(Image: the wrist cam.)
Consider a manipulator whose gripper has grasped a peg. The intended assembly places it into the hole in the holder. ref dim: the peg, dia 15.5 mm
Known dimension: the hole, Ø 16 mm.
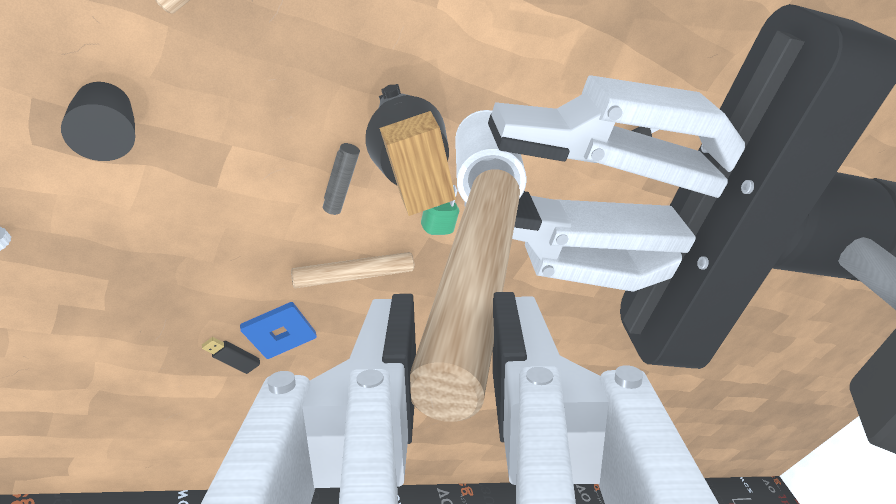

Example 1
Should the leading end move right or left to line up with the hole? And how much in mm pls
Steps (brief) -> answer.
Leading end at (496, 190), hole at (491, 181)
Gap along the axis ≈ 12.2 mm
Pushed straight in, it lands at (493, 174)
Its miss has a component of 3.0 px right
Scale that way ≈ 2.97 px/mm
Offset = 3.0 / 2.97 = 1.0 mm
Answer: 1.0 mm left

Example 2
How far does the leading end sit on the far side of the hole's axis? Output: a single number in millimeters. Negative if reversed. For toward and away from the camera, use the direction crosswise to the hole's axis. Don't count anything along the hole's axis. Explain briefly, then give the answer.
Leading end at (496, 190), hole at (491, 181)
Gap along the axis ≈ 12.2 mm
Pushed straight in, it lands at (493, 174)
Its miss has a component of 7.4 px to the near side
Scale that way ≈ 2.68 px/mm
Offset = 7.4 / 2.68 = 2.8 mm
Answer: -2.8

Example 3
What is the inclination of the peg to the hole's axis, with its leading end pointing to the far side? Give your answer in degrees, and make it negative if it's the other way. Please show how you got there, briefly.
Leading end at (496, 190)
50 mm back along its center line: (474, 274)
If it were straight, that would be at (509, 278)
The difference has a component of 6.4 px to the near side
At about 3.27 px/mm, that's 6.4 / 3.27 = 2.0 mm
Its back end leans asin(2.0 / 50) = 2° that way, so its leading end points to the far side
Answer: 2

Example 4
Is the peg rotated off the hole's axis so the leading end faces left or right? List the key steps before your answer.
Leading end at (496, 190)
50 mm back along its center line: (474, 274)
If it were straight, that would be at (509, 278)
The difference has a component of 34.0 px left
At about 3.96 px/mm, that's 34.0 / 3.96 = 8.6 mm
Its back end leans asin(8.6 / 50) = 10° that way, so its leading end points right
Answer: right

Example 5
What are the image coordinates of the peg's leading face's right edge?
(516, 188)

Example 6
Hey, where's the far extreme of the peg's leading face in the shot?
(498, 208)

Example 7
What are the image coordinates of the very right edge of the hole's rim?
(515, 178)

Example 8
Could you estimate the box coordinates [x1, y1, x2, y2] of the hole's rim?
[468, 160, 515, 202]

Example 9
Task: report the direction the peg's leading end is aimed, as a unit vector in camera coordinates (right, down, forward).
[0.17, -0.51, 0.84]
